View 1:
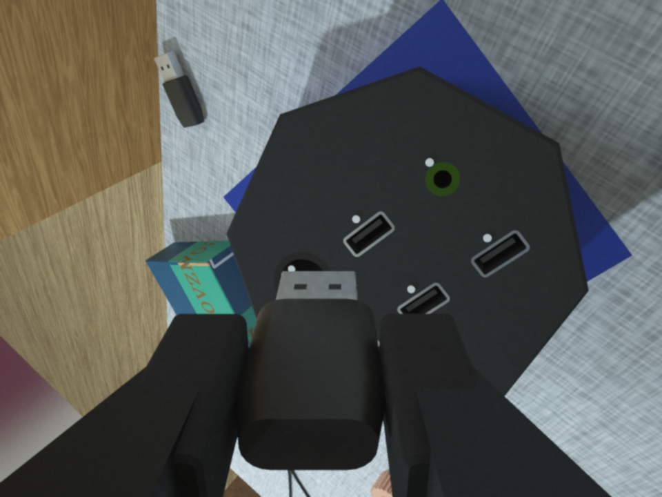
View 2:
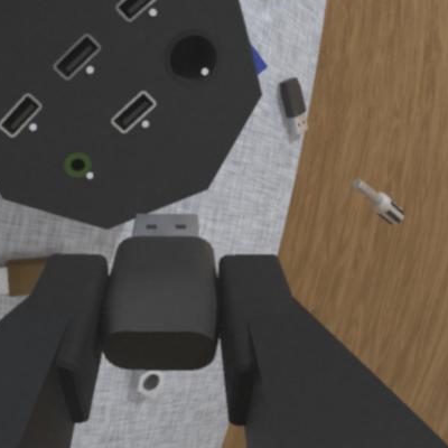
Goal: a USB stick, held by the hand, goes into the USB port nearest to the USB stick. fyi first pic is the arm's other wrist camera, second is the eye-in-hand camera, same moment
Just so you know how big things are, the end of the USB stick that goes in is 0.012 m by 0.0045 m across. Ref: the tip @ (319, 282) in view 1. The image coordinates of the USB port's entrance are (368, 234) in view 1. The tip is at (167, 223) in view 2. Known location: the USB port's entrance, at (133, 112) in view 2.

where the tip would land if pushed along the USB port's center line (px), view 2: (131, 126)
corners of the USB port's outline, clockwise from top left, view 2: (112, 120), (143, 92), (154, 103), (124, 131)
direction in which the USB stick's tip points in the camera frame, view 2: [0.00, -0.41, 0.91]
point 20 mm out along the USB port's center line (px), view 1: (353, 254)
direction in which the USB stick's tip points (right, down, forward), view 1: [0.00, -0.41, 0.91]
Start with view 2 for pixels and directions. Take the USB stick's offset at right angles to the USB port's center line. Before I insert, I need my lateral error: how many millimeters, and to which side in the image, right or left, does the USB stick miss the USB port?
2.3 mm, left
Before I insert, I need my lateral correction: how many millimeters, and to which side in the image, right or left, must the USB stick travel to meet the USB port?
2.3 mm, right
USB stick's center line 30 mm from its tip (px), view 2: (160, 325)
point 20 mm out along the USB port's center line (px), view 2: (144, 137)
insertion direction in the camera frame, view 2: [-0.24, -0.52, 0.82]
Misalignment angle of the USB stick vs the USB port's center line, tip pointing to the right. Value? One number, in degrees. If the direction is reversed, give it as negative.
11
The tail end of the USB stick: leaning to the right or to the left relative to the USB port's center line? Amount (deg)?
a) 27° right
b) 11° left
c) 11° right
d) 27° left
b
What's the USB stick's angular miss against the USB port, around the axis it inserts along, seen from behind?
41 degrees clockwise
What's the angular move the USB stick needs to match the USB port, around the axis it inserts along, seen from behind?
41 degrees counterclockwise
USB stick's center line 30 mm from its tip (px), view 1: (310, 409)
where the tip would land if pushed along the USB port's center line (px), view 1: (372, 218)
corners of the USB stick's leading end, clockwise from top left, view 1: (282, 270), (355, 270), (355, 294), (283, 294)
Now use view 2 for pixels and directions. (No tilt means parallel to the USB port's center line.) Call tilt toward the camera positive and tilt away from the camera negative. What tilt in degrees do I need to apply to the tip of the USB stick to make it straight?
+12°
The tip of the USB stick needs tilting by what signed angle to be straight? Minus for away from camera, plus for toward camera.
+12°
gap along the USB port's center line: 52.6 mm
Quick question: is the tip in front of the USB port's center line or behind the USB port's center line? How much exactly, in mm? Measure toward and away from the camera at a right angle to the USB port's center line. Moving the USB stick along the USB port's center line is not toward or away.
behind, 4.0 mm
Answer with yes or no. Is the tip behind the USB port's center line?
yes
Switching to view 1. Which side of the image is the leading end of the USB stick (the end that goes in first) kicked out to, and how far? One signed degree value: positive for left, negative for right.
14°
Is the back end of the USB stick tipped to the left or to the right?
right
